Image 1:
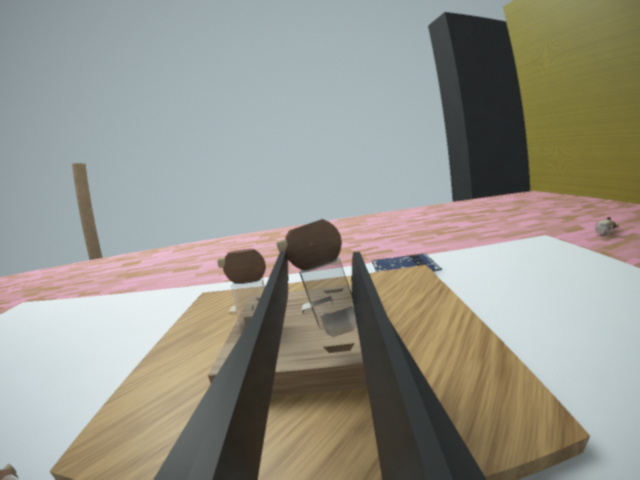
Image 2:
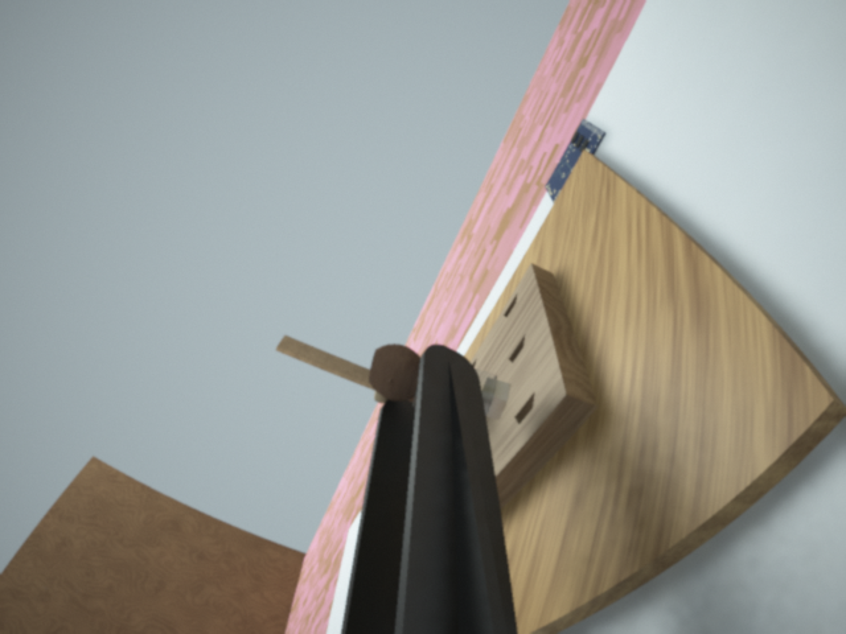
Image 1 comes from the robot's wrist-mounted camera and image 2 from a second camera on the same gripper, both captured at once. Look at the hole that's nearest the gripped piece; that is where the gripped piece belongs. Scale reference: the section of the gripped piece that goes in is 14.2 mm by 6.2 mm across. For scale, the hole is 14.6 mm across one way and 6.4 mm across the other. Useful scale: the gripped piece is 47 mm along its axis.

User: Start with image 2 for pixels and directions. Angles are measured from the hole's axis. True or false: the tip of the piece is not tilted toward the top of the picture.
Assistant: False
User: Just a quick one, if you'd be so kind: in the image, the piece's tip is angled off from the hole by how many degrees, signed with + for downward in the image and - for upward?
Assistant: -5°
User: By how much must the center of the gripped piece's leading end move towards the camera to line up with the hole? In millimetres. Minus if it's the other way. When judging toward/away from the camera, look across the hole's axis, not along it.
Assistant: -5
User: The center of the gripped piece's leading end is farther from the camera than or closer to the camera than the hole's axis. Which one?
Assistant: closer
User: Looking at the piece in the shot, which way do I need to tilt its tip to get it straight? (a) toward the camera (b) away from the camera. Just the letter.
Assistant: b
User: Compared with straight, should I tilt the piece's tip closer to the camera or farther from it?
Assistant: Farther from the camera.
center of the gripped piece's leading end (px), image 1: [342, 331]
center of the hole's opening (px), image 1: [339, 348]
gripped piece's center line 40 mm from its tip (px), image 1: [311, 240]
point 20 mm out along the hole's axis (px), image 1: [334, 307]
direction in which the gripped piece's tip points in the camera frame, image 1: [0.32, 0.94, 0.07]
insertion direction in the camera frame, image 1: [0.13, 0.97, 0.20]
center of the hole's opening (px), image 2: [525, 410]
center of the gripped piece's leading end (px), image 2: [504, 404]
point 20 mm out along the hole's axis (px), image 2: [475, 391]
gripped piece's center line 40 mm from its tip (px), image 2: [391, 371]
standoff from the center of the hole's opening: 10 mm
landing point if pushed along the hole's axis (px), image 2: [529, 414]
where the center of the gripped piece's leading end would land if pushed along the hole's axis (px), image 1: [345, 352]
